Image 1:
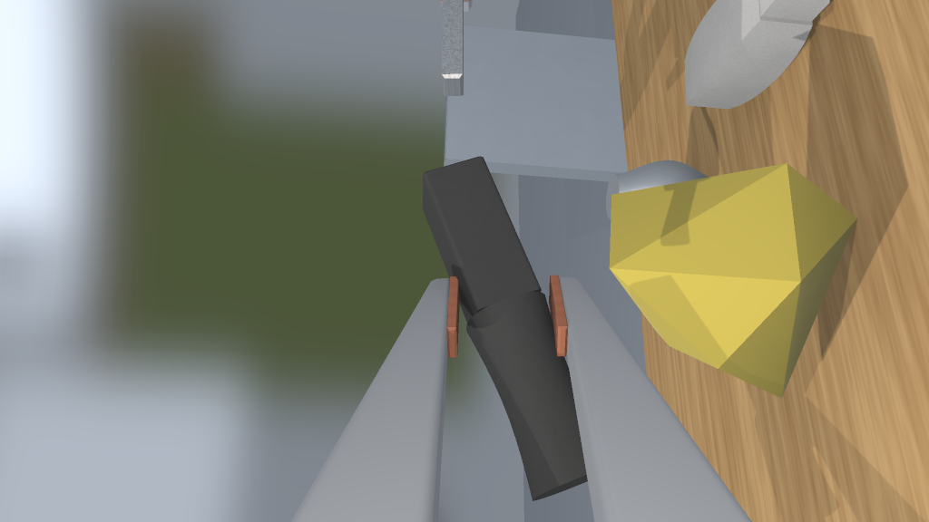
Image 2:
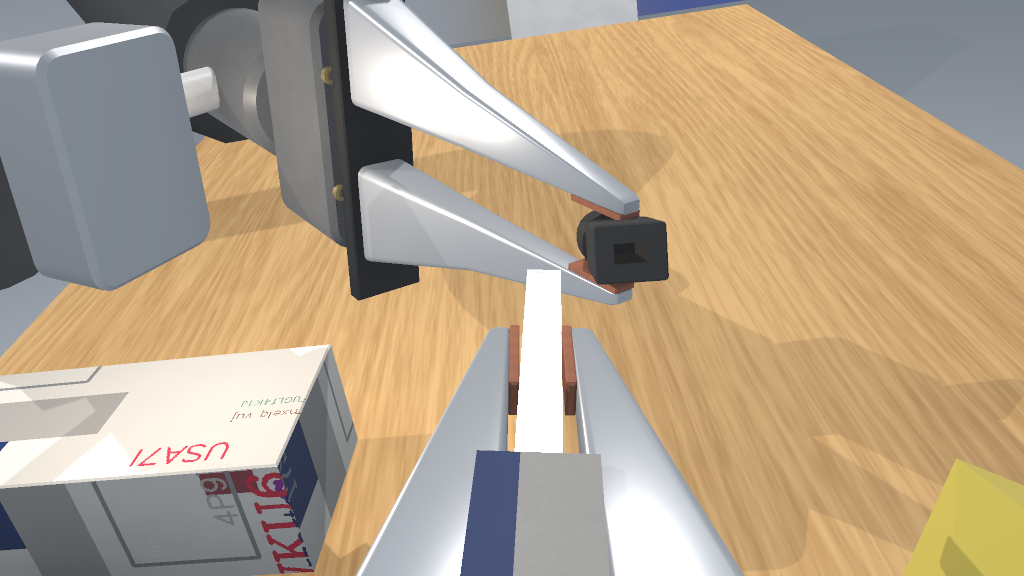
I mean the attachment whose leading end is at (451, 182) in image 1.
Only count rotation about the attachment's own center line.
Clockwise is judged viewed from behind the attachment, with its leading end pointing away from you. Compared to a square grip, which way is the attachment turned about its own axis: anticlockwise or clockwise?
Clockwise

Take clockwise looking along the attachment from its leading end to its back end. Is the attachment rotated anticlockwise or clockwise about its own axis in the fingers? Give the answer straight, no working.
Anticlockwise

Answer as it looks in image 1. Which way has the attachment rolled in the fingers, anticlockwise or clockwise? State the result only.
Clockwise

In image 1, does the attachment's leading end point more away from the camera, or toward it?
Away
